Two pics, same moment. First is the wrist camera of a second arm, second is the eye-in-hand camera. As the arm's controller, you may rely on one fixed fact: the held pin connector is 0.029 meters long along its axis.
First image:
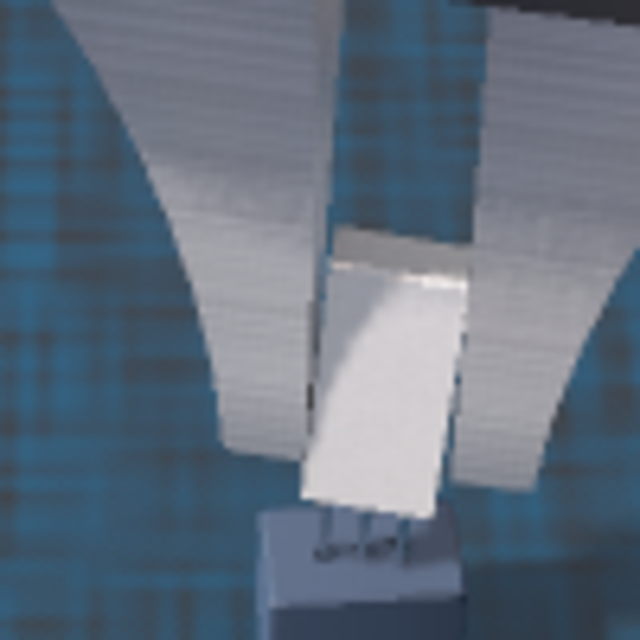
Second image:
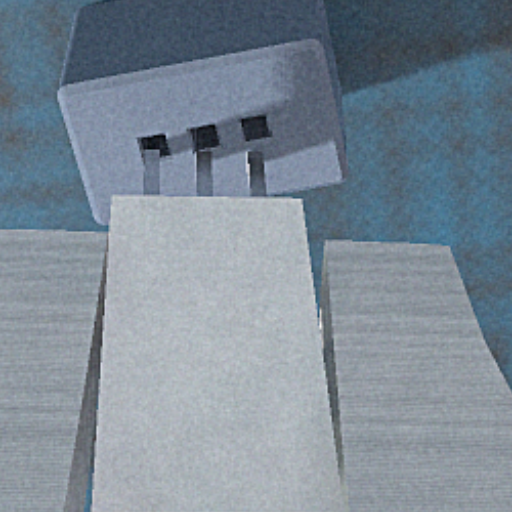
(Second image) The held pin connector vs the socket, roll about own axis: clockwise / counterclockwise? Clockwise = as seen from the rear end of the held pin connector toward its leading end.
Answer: Clockwise

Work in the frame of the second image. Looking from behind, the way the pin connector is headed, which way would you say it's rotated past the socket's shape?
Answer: Clockwise.

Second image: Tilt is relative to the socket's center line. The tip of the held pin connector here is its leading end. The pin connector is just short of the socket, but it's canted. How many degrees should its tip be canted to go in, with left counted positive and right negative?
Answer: -2.3°

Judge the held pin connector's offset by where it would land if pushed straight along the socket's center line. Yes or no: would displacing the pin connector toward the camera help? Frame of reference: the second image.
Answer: Yes

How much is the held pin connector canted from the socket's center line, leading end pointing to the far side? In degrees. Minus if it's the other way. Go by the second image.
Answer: 1.2

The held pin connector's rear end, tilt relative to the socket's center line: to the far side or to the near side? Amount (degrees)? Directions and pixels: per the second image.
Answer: 1.2° to the near side
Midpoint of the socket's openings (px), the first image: [363, 549]
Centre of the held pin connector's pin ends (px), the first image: [360, 556]
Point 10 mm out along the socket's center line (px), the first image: [370, 454]
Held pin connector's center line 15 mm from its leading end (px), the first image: [381, 409]
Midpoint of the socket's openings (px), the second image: [205, 138]
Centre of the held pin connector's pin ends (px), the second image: [203, 157]
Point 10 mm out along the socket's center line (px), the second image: [199, 246]
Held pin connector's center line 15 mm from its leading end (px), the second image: [209, 325]
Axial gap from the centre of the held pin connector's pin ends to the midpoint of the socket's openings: 0 mm
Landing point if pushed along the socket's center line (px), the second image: [203, 154]
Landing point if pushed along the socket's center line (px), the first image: [360, 559]
